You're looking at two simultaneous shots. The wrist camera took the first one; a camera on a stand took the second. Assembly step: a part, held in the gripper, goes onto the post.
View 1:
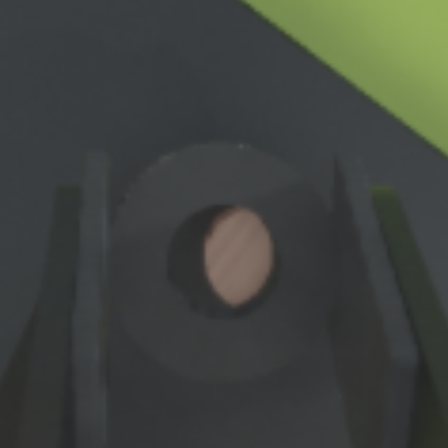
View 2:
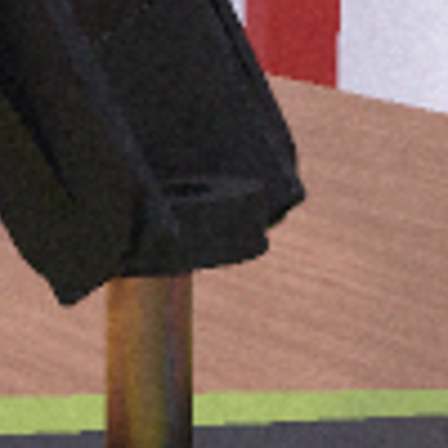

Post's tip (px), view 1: [255, 259]
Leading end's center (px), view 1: [218, 253]
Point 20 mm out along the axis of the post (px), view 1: [265, 272]
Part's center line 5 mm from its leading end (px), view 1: [221, 258]
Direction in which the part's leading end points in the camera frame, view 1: [0.00, 0.09, 1.00]
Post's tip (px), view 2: [149, 271]
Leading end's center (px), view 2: [174, 257]
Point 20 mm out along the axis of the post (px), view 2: [150, 101]
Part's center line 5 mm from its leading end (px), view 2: [171, 215]
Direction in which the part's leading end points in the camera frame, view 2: [0.06, 0.99, 0.08]
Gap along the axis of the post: 0.0013 m
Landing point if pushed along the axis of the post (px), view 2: [174, 267]
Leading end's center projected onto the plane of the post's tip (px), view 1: [218, 252]

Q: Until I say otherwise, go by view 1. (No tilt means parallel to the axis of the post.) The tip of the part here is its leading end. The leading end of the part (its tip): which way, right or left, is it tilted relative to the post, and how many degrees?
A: Left, 3°

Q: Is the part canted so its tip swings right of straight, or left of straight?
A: Left

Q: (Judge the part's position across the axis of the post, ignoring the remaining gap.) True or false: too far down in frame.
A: False

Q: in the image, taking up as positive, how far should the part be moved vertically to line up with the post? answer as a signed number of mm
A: -0.7 mm

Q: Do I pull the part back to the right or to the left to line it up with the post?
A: right

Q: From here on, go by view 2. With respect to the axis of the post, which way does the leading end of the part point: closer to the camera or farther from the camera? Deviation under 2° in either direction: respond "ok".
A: ok

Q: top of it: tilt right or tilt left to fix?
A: right

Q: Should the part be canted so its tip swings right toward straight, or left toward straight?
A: Left
